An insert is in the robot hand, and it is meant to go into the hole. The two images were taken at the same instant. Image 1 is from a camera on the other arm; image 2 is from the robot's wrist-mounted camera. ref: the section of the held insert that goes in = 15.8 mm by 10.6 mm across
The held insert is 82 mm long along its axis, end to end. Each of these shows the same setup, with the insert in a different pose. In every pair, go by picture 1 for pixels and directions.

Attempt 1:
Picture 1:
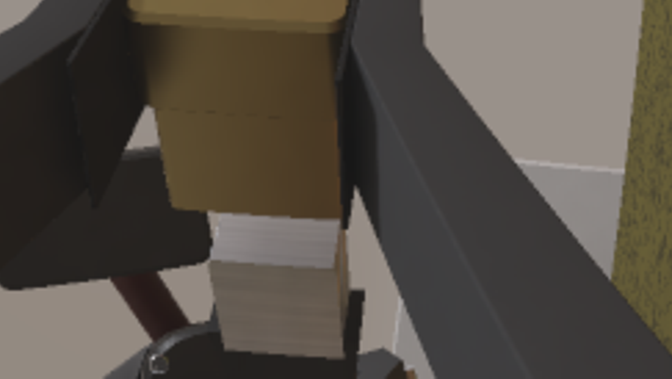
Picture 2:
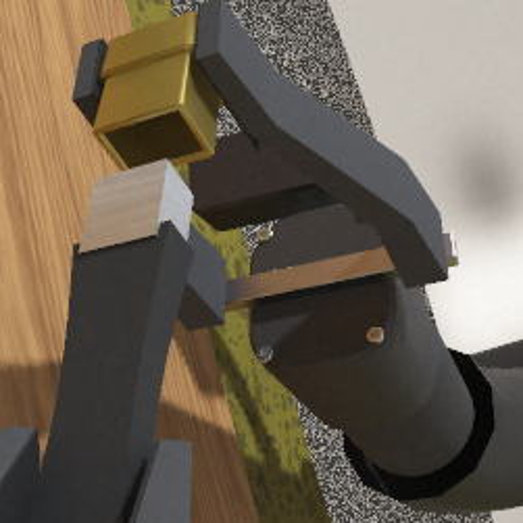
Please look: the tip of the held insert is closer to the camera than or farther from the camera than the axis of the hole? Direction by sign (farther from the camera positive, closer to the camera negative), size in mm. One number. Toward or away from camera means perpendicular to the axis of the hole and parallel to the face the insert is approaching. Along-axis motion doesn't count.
+0.1

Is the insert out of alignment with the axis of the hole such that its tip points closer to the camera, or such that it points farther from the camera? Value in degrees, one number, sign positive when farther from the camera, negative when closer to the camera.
0

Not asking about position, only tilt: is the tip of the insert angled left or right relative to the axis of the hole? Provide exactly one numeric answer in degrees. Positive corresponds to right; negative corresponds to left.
0

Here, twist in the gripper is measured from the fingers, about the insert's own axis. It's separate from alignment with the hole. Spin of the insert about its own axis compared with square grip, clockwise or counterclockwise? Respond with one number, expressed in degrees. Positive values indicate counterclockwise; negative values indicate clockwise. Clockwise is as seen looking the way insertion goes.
+25

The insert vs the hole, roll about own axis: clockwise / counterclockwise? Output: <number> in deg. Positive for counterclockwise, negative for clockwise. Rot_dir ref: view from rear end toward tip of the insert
0

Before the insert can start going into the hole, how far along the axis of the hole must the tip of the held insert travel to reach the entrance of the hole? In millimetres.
11.3 mm

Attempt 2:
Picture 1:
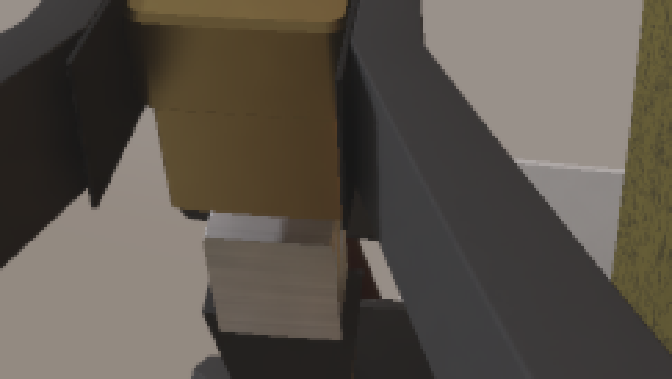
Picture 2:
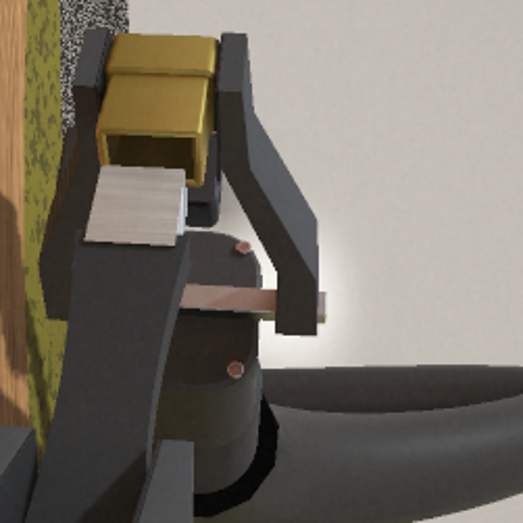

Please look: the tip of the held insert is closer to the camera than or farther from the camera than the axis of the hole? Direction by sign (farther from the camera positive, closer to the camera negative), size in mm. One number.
0.0

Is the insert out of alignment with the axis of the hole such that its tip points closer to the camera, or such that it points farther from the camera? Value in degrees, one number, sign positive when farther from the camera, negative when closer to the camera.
0

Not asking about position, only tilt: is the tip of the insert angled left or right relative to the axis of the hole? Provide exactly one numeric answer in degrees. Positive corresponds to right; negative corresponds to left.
0

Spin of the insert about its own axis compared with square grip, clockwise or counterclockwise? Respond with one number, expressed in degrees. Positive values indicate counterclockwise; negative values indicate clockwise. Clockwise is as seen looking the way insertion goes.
0

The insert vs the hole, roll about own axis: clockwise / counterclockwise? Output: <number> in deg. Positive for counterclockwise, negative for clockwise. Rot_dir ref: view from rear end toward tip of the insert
0

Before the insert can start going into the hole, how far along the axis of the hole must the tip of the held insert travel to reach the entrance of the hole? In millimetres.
6.9 mm

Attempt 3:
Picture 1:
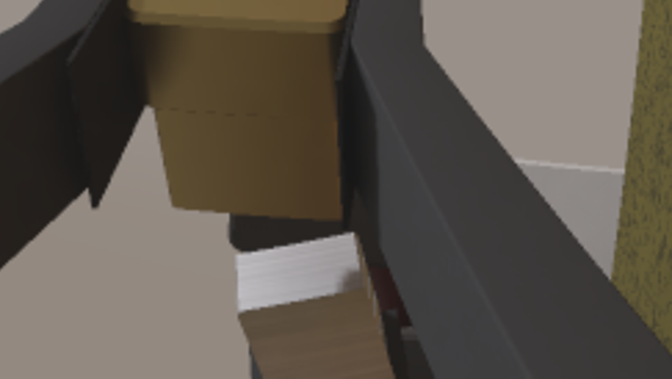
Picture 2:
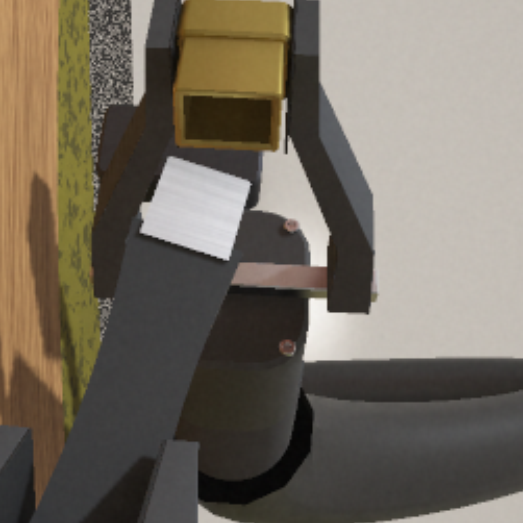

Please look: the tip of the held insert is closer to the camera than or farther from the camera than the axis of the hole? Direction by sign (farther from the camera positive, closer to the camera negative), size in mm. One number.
-5.4

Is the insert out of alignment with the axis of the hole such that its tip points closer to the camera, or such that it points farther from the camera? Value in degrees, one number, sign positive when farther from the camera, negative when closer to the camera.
+4

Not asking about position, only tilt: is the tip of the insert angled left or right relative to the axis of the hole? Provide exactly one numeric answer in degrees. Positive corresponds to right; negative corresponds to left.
-9

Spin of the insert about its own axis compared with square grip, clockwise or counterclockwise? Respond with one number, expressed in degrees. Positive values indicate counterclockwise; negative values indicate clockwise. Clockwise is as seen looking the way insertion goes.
-12

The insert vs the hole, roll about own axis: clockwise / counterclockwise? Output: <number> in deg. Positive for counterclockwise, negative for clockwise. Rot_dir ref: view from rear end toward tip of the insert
-12

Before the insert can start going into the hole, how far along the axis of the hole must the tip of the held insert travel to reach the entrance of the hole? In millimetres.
12.3 mm

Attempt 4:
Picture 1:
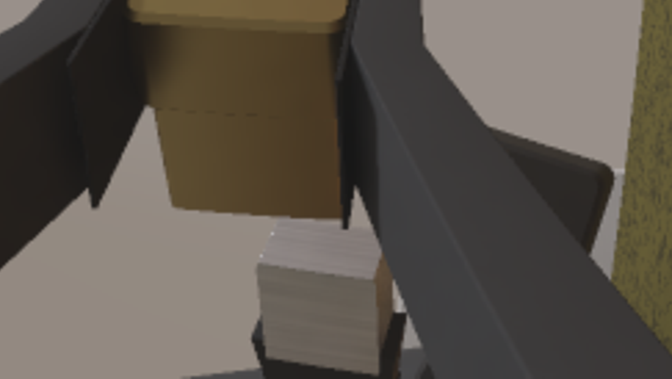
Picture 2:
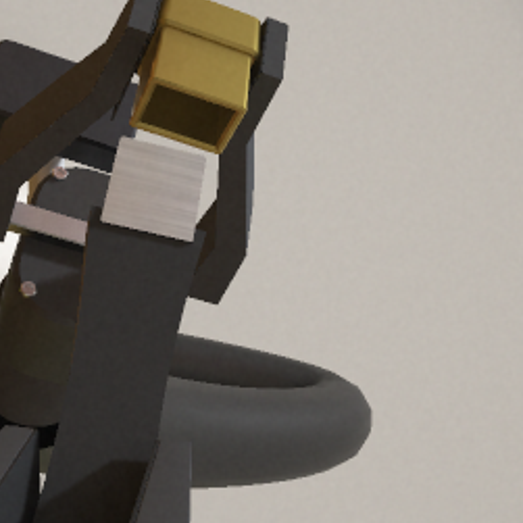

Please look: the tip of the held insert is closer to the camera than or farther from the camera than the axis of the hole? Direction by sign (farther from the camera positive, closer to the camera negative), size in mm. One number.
+4.0

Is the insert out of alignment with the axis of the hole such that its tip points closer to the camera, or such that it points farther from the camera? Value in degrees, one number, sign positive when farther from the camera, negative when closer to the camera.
+6

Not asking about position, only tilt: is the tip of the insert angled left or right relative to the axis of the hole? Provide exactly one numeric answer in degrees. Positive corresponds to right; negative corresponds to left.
+1

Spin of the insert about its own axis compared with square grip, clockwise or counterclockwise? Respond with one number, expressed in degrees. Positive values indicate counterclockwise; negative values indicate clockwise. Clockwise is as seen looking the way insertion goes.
-14

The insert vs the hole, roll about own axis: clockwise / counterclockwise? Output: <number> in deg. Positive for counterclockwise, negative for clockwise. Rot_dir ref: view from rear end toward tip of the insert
+7

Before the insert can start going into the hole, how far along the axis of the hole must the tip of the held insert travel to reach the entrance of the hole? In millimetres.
18.4 mm

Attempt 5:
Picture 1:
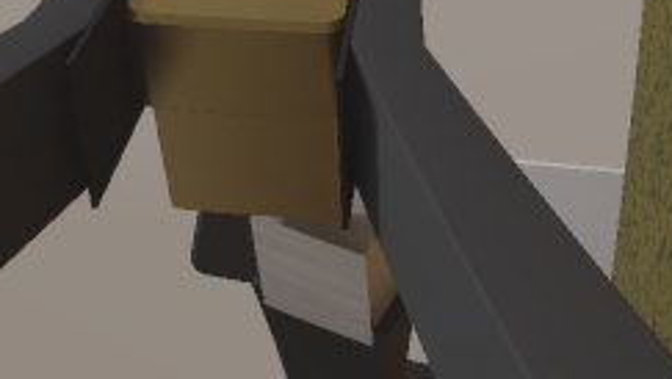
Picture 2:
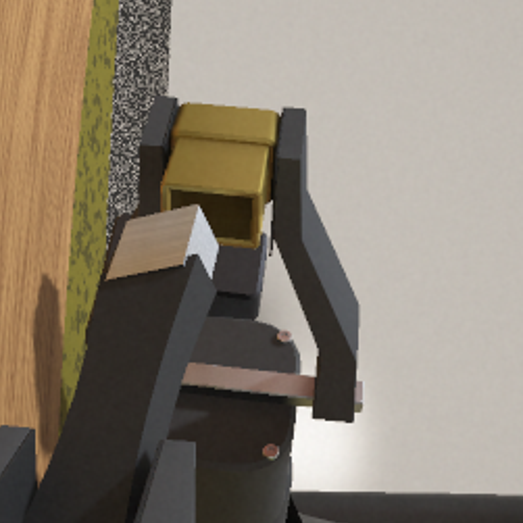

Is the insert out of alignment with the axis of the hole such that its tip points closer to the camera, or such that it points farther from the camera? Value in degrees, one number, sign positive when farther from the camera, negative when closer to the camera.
-2

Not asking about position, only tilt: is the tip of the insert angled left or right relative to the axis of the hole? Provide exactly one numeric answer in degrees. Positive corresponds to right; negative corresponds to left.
-1

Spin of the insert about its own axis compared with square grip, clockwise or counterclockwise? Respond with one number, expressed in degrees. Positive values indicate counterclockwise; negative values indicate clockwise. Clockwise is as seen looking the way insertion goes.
+22

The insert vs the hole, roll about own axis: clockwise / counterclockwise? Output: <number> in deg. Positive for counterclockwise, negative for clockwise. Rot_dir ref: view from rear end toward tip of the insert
+22

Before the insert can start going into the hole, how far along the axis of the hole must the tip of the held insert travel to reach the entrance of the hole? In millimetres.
6.5 mm

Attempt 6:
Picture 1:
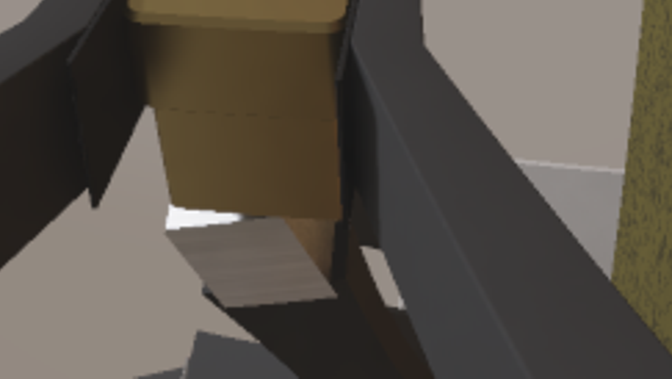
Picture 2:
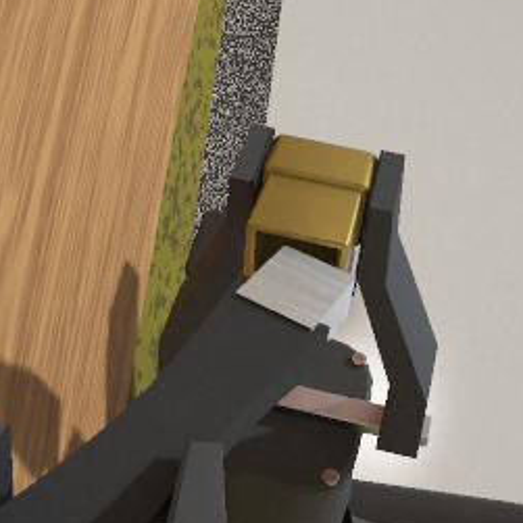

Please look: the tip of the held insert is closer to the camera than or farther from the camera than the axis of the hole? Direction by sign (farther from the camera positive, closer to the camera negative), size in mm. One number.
+1.9

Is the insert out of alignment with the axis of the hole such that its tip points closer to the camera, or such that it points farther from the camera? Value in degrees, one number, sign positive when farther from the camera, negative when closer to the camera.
-4

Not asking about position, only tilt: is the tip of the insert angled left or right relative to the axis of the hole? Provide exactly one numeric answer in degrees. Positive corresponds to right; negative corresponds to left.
-18

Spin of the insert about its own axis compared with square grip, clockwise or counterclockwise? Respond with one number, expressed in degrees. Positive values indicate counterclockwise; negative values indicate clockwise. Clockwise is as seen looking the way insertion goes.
-4

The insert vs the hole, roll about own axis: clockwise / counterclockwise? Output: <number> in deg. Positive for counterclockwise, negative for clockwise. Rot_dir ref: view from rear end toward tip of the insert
0

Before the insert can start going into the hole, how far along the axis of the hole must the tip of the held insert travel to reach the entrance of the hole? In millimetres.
4.1 mm
